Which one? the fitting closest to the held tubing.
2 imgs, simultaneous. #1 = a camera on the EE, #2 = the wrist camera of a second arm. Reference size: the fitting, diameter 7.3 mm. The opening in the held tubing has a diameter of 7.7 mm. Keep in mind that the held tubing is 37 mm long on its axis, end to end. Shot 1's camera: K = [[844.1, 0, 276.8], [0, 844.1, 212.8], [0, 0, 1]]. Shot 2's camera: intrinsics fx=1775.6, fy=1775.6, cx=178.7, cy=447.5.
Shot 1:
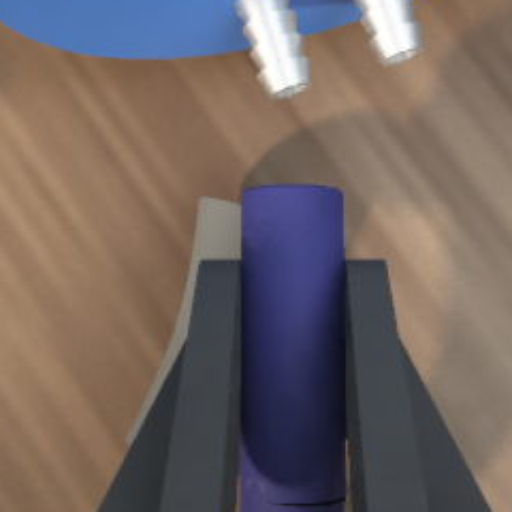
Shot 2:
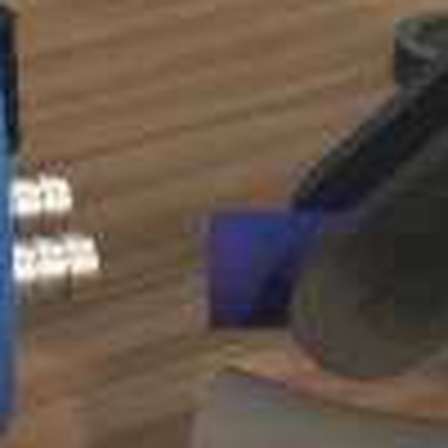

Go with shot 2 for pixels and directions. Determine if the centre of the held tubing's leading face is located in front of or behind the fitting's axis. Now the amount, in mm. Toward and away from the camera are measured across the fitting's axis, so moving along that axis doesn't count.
3.1 mm in front
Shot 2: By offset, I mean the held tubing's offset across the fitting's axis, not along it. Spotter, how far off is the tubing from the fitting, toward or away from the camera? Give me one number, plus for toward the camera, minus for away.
+3.1 mm
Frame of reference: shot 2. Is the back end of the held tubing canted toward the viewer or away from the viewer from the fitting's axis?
Toward
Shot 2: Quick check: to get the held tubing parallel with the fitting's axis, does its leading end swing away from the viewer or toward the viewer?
Toward
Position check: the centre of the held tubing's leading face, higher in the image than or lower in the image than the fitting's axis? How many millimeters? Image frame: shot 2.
2.3 mm lower
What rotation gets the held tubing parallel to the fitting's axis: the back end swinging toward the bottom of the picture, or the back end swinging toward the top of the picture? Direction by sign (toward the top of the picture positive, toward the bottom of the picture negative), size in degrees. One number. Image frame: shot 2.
+8
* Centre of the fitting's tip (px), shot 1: (291, 91)
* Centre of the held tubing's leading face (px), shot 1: (291, 191)
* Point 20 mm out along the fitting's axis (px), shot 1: (338, 238)
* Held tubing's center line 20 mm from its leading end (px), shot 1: (292, 350)
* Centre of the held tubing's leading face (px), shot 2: (210, 269)
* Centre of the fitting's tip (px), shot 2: (92, 262)
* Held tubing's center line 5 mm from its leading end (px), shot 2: (255, 270)
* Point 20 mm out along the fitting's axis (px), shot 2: (265, 241)
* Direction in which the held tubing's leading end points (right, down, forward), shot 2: [-1.00, -0.03, 0.05]
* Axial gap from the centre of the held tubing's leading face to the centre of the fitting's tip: 12.5 mm
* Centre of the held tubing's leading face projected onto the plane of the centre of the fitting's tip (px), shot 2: (100, 282)
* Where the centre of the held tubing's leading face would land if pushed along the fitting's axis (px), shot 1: (263, 100)
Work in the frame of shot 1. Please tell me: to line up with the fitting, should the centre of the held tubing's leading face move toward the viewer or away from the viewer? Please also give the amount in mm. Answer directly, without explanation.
0.2 mm toward
